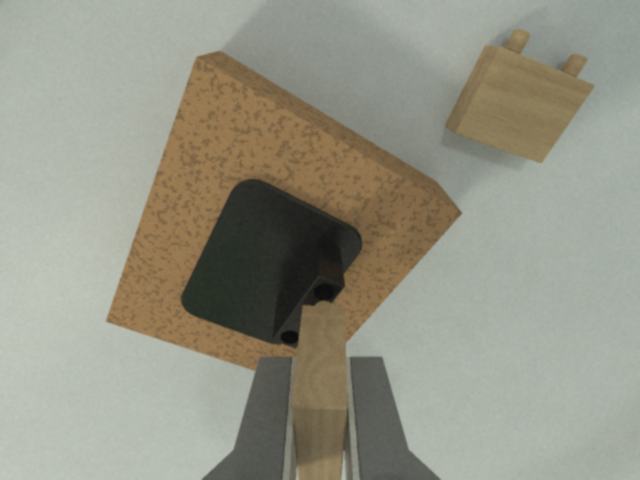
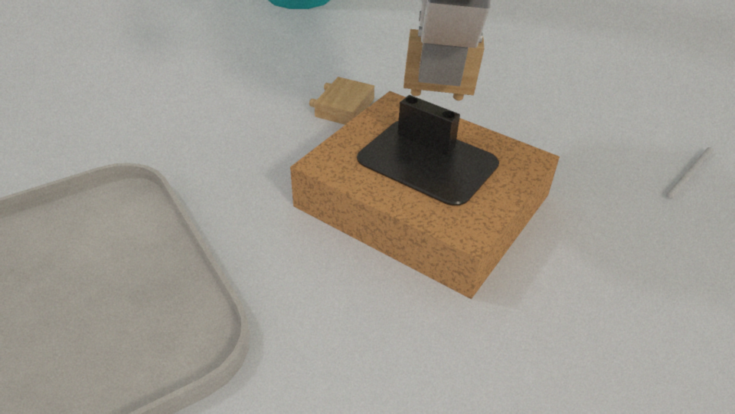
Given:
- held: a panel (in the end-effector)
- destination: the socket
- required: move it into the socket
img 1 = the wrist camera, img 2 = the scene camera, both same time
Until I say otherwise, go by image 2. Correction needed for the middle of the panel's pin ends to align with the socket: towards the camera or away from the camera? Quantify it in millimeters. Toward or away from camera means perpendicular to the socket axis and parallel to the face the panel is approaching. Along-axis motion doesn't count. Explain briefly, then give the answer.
Image 2: leading end at (436, 96), socket at (429, 107)
Image 1: leading end at (324, 331), socket at (306, 315)
Let g be the gap along the axis, d the offset away from image 2's camera, and s the offset to the right in image 2
s ≈ 3.0 mm
In image 2 it looks 6.2 mm out along the axis: 0.84 g + 0.54 d = 6.2
In image 1 it looks 5.5 mm across the axis (right is positive): 1.0 d - 0.02 s = 5.5
Solving: g = 3.8 mm, d = 5.6 mm
Final answer: 5.6 mm towards
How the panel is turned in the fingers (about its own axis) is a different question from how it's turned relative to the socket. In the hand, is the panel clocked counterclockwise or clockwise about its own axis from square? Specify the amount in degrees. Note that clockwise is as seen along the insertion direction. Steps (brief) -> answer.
Across its leading end, its midline runs from (410, 93) to (463, 98)
Square in the fingers, that would run from (410, 93) to (463, 98)
So it's rolled about 0°
Final answer: 0°
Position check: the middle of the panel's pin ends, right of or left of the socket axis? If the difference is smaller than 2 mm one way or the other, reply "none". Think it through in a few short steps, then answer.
Leading end at (436, 96), socket at (429, 107)
Gap along the axis ≈ 3.8 mm
Pushed straight in, it lands at (436, 102)
Its miss has a component of 5.7 px right
Scale that way ≈ 1.9 px/mm
Offset = 5.7 / 1.9 = 3.0 mm
Final answer: Right
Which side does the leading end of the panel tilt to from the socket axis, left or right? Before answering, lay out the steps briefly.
Leading end at (436, 96)
10 mm back along its center line: (439, 80)
If it were straight, that would be at (438, 79)
The difference has a component of 0.9 px right
At about 1.95 px/mm, that's 0.9 / 1.95 = 0.5 mm
Its tail end leans asin(0.5 / 10) = 3° that way, so its leading end points left
Final answer: Left
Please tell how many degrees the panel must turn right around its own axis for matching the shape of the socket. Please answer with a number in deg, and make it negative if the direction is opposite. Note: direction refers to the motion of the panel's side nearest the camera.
-30
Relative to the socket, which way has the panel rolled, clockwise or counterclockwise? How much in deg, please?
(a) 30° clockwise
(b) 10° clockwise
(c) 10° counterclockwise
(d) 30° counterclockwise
d
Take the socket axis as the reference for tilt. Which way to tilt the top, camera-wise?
Away from the camera.
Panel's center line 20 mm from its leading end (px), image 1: (321, 392)
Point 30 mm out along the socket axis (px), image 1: (305, 406)
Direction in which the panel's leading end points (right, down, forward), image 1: [0.04, -0.57, 0.82]
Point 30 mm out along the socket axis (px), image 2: (435, 55)
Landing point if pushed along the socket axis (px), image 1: (323, 322)
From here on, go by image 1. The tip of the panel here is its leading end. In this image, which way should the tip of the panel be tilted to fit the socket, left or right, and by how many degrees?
Left, 4 degrees
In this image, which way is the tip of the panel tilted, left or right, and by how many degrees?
Right, 4 degrees
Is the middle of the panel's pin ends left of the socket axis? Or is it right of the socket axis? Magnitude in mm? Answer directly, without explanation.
5.4 mm right
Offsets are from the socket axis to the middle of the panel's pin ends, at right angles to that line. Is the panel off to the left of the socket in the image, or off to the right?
It's off to the right.
